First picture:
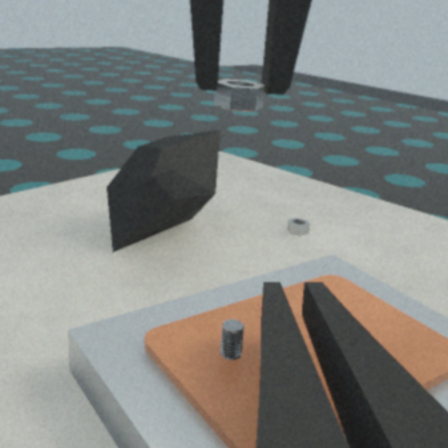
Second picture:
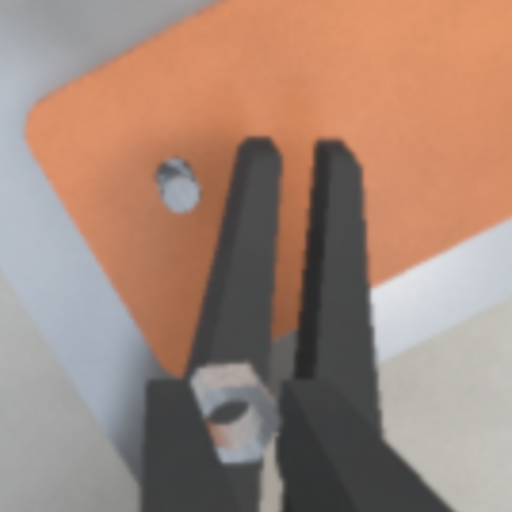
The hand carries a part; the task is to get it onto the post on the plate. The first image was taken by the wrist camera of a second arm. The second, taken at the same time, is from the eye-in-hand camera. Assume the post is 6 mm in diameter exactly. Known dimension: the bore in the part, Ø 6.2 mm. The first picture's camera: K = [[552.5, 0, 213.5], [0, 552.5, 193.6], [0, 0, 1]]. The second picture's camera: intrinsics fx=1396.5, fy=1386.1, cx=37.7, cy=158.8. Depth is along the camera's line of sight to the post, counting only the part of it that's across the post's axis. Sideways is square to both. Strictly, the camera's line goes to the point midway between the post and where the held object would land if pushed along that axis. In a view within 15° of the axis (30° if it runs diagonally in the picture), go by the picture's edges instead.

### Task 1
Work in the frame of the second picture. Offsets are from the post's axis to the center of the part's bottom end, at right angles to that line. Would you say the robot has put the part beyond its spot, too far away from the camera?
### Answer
Yes
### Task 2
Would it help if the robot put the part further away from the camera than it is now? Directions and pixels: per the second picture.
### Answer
No
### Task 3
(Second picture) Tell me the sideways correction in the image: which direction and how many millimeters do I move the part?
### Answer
Right, 4.1 mm
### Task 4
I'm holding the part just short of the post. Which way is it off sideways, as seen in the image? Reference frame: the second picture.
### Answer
Left.
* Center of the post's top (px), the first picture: (233, 324)
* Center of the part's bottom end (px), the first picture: (238, 106)
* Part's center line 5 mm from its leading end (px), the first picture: (240, 84)
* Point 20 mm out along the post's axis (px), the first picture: (238, 256)
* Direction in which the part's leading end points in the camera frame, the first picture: [-0.09, 0.93, 0.35]
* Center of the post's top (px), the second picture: (181, 195)
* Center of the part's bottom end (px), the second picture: (223, 401)
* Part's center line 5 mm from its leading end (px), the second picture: (233, 424)
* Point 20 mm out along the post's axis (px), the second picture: (202, 246)
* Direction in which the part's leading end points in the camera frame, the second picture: [-0.08, -0.34, 0.94]
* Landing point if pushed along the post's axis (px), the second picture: (159, 212)
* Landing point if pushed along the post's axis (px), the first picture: (221, 331)
